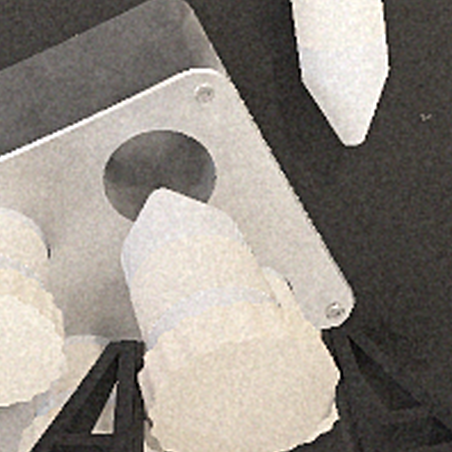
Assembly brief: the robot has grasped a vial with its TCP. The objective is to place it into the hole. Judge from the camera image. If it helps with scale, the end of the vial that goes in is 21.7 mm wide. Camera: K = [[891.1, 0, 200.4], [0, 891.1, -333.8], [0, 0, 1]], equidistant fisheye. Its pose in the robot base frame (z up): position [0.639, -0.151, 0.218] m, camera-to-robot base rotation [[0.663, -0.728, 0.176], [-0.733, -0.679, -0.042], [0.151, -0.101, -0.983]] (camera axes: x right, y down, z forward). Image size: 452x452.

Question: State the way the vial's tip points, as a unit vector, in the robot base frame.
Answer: [-0.02, 0.09, -1.00]
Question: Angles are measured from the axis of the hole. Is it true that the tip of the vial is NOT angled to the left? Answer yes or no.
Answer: no
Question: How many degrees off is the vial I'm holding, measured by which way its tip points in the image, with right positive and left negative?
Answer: -4°
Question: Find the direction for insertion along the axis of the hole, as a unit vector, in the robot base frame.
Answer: [0.00, 0.00, -1.00]
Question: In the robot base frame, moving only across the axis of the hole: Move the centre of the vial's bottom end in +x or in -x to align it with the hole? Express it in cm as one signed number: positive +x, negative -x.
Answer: +0.3
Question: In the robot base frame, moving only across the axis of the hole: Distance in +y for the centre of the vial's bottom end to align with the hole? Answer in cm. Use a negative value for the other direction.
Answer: +0.3
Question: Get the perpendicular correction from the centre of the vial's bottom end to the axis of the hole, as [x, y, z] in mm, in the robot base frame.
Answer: [2.8, 2.7, 0.0]
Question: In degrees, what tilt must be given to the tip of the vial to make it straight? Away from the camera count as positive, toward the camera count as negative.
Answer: +3°
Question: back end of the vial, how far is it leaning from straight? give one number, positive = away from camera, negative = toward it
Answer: +3°
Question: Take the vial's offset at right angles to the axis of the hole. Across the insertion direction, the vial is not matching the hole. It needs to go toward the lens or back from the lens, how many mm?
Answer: Toward the lens, 4 mm.
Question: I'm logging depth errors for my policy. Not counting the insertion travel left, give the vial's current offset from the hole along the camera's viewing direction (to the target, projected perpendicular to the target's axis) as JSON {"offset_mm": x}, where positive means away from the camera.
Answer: {"offset_mm": 4}
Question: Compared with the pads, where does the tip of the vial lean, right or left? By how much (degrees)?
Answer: Left, 11°
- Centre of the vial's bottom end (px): [161, 200]
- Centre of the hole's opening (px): [160, 179]
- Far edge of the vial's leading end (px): [164, 210]
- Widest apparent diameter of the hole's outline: 114 px
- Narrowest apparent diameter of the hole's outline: 95 px
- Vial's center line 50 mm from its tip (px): [226, 357]
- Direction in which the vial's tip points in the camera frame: [-0.22, 0.05, 0.97]
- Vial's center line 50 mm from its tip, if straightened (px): [200, 349]
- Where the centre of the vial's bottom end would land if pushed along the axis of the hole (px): [160, 195]
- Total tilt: 5°
